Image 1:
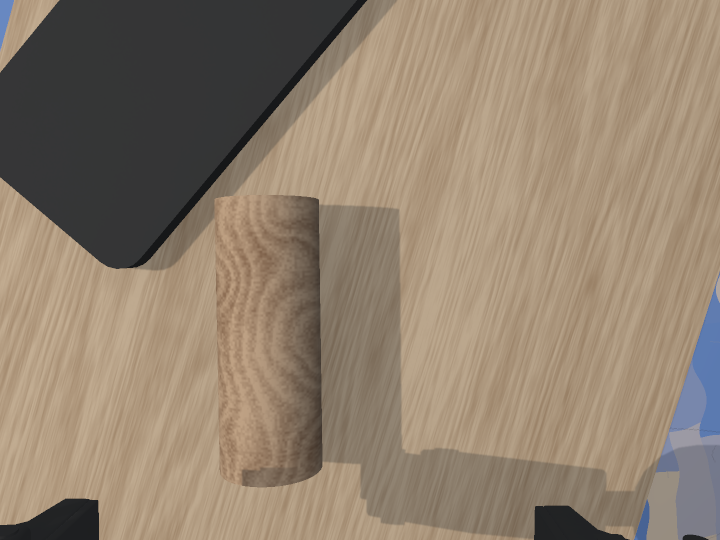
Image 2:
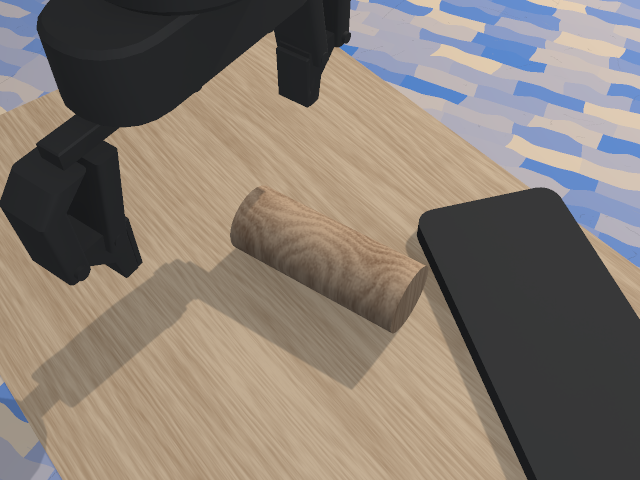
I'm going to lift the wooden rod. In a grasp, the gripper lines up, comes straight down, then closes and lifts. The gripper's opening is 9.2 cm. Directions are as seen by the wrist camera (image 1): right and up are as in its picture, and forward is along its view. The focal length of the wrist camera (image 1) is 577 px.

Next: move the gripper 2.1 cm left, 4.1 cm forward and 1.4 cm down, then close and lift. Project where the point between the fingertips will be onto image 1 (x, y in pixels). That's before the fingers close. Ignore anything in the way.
(253, 518)

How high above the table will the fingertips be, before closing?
1.6 cm

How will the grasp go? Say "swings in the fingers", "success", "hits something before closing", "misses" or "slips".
misses
